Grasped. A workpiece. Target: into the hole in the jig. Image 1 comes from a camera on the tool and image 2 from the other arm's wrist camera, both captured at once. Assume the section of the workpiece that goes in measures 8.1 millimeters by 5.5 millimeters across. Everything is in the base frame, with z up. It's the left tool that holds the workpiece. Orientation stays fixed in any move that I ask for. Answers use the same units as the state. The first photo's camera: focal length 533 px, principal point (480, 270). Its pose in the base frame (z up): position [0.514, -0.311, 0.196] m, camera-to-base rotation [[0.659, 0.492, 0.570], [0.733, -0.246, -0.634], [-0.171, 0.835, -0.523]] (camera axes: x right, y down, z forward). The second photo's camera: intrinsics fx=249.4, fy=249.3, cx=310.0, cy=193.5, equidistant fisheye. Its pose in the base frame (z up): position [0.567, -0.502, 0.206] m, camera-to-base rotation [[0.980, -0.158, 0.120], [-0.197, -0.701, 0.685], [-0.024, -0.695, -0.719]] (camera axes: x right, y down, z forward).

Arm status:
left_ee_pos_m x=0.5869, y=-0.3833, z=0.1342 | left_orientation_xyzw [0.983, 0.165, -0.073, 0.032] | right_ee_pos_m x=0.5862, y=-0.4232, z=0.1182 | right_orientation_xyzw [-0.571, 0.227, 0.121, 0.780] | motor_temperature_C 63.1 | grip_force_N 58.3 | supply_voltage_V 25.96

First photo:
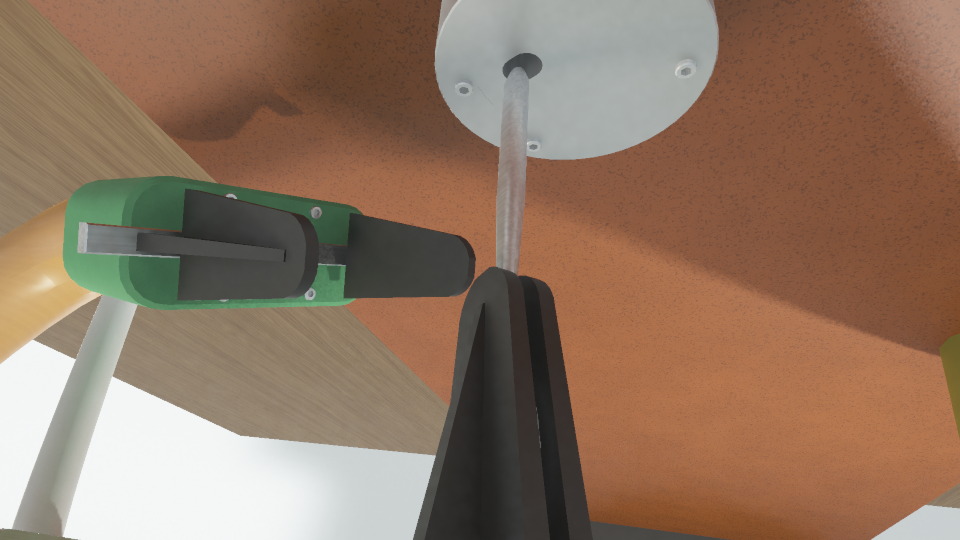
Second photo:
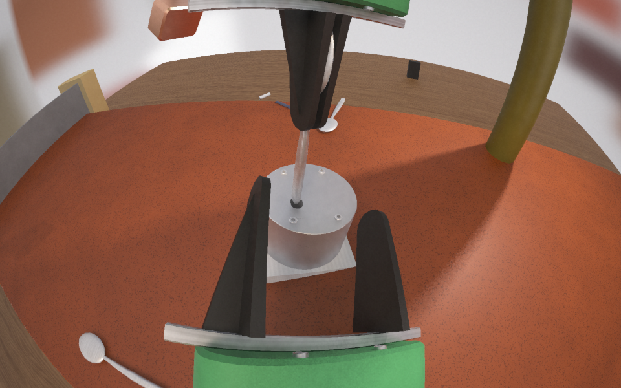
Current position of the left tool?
x=0.5869, y=-0.3833, z=0.1342
